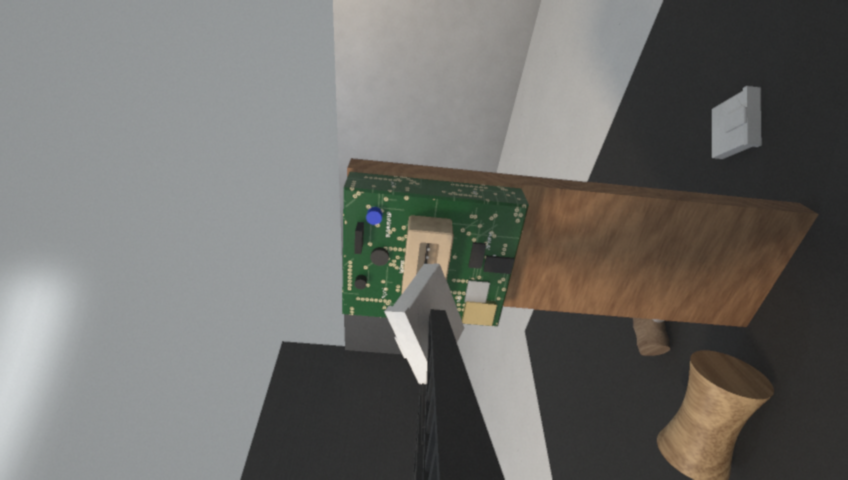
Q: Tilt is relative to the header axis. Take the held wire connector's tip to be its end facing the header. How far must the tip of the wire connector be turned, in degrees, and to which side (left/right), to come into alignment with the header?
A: 25.5 degrees, left
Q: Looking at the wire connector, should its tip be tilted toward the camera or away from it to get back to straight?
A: away
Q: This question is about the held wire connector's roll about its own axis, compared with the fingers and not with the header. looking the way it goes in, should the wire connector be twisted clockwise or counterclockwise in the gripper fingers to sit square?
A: clockwise
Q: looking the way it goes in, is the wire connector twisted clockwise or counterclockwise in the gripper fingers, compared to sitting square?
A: counterclockwise
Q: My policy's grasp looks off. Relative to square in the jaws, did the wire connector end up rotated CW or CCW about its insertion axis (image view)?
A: CCW
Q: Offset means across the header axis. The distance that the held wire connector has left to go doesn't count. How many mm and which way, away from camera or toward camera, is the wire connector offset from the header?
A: 1.6 mm toward the camera.
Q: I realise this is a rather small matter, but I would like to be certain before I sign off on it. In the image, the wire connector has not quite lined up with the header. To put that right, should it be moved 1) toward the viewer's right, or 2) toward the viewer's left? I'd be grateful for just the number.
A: 2
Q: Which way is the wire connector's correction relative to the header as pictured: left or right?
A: Left
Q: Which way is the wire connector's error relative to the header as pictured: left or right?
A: Right
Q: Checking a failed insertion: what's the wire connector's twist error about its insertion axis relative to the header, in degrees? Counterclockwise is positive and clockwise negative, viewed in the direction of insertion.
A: 26.0°
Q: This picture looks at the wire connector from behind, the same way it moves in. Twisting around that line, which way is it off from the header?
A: Counterclockwise.
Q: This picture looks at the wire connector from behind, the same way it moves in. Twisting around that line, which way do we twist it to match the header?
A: Clockwise.
